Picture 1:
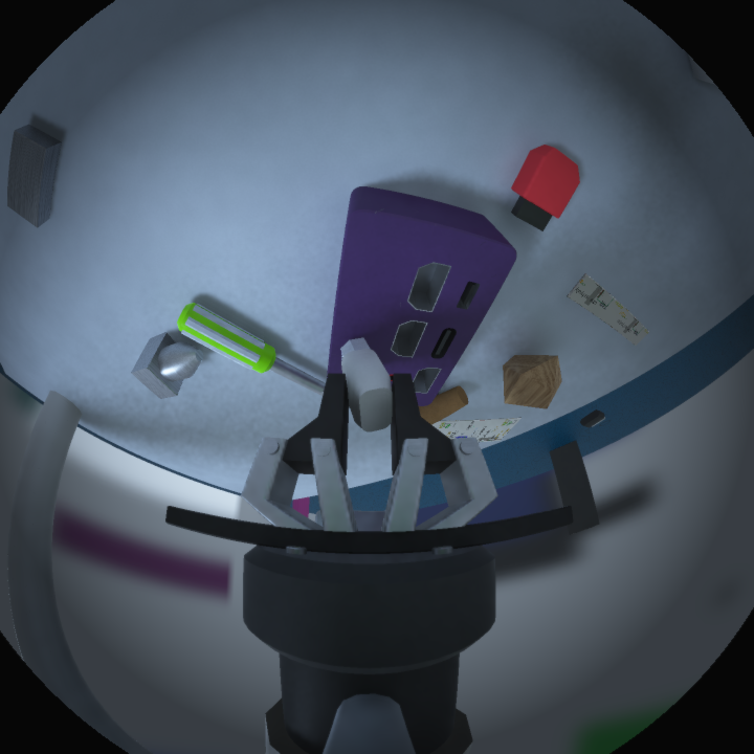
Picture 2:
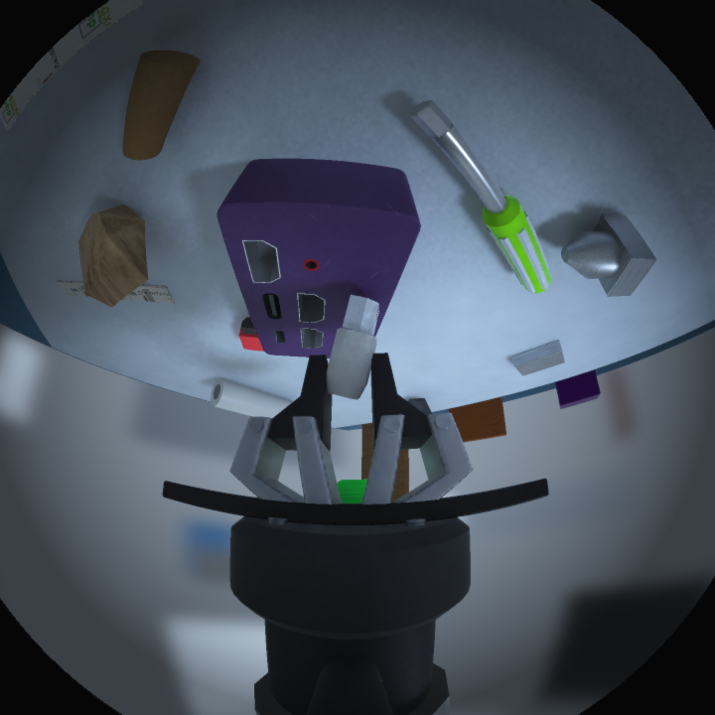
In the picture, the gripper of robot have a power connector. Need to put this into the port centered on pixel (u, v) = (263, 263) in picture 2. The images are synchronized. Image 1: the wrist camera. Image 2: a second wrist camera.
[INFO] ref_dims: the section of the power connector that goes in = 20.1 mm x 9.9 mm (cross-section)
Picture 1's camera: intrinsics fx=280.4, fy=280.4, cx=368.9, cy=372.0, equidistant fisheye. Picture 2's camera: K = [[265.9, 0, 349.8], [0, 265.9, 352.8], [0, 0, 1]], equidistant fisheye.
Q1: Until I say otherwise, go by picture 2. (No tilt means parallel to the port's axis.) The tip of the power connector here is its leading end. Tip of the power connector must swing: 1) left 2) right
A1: 1

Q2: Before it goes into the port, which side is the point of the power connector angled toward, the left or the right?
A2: It's angled toward the right.

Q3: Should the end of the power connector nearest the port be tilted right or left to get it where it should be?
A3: left

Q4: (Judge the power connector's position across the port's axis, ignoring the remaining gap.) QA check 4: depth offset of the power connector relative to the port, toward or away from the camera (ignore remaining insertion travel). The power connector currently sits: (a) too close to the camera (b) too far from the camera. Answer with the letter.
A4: b

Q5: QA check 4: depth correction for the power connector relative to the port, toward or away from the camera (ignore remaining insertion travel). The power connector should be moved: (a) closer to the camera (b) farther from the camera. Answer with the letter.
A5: a

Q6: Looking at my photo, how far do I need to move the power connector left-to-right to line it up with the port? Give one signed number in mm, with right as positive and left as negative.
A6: -38 mm

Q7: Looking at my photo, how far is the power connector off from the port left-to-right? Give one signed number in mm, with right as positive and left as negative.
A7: +38 mm

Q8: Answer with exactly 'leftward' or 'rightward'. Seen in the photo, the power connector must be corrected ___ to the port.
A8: leftward

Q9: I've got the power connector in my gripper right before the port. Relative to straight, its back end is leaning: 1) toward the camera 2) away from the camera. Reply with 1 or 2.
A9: 2

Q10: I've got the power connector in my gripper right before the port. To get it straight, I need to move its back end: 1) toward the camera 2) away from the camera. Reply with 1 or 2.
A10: 1

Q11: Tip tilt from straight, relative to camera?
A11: 21° toward the camera.
